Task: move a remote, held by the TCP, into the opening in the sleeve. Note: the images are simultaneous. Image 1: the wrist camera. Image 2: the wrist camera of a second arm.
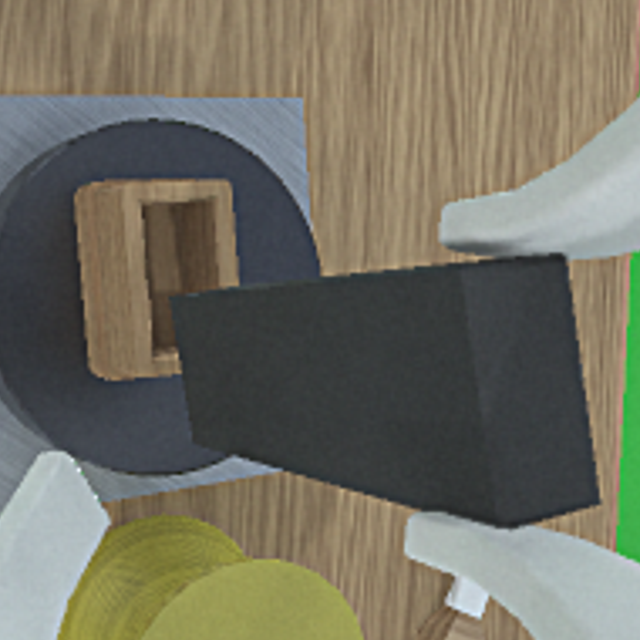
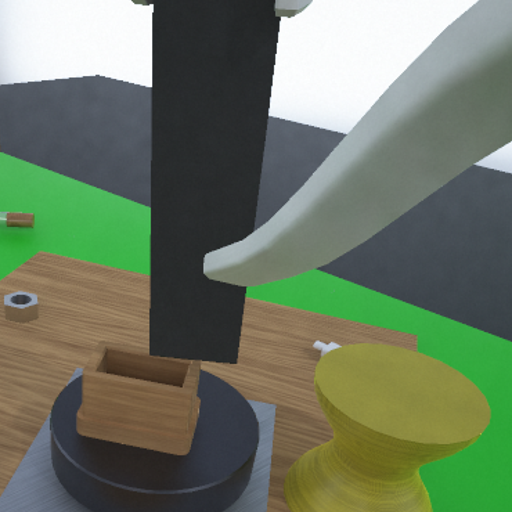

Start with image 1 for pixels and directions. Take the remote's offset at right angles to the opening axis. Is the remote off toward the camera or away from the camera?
away from the camera

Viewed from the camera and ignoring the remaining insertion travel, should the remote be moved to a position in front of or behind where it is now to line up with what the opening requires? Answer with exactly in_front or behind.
in_front

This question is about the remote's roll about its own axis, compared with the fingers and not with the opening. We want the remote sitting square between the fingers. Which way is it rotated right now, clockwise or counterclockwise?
Right now it's rotated counterclockwise, by 17°.

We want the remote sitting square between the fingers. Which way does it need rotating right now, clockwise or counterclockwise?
It needs rotating clockwise, by 17°.

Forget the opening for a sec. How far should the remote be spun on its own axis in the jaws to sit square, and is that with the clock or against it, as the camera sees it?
17 degrees with the clock

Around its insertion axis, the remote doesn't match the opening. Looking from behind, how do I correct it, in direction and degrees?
Clockwise by 4°

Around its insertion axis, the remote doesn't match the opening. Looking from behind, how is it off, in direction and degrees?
Counter-clockwise by 4°

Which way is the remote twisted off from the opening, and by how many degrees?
Counterclockwise, 4°

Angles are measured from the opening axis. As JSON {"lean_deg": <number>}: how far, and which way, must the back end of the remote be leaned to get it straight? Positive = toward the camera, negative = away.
{"lean_deg": -5}

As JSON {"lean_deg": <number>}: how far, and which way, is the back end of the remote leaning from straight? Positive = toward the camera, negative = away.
{"lean_deg": 5}

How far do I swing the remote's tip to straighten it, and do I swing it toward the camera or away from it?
5°, toward the camera

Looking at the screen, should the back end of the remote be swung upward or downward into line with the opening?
downward

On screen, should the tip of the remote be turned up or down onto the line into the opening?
up

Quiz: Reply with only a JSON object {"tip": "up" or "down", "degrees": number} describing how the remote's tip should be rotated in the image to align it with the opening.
{"tip": "up", "degrees": 2}

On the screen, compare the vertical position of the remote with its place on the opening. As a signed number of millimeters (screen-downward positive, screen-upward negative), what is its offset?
+18.6 mm

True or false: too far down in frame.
True
